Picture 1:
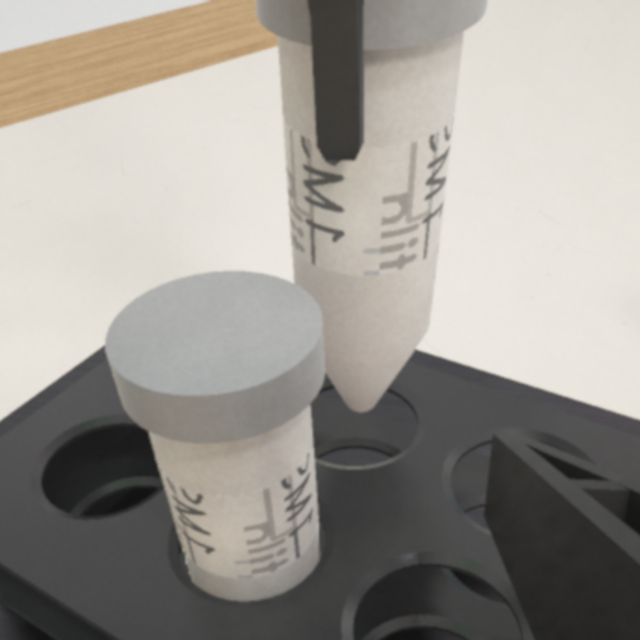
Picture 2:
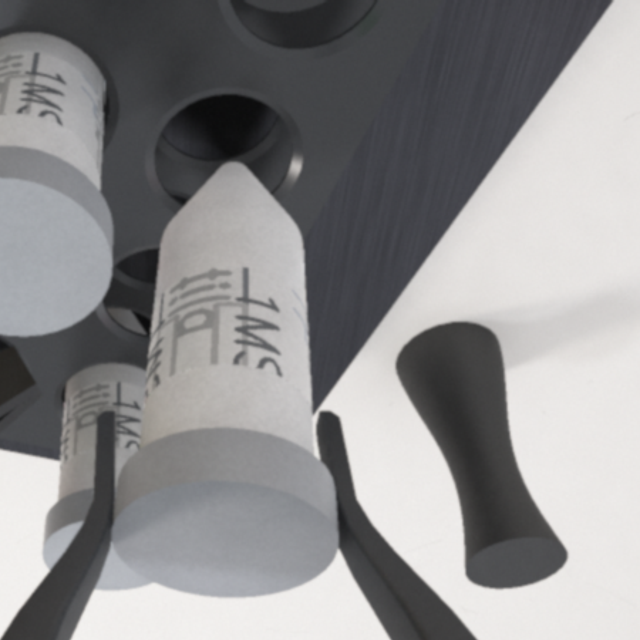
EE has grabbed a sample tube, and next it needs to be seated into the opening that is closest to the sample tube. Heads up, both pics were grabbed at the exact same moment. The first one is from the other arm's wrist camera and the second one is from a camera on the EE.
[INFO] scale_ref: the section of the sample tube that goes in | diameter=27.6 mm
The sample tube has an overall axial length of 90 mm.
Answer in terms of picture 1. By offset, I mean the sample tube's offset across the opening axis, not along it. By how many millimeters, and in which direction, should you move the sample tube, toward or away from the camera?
1.6 mm toward the camera
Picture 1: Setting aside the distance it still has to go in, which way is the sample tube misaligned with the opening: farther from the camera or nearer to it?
Farther
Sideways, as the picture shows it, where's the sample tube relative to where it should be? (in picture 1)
Too far right
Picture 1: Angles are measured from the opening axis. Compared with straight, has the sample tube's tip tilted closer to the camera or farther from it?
Farther from the camera.
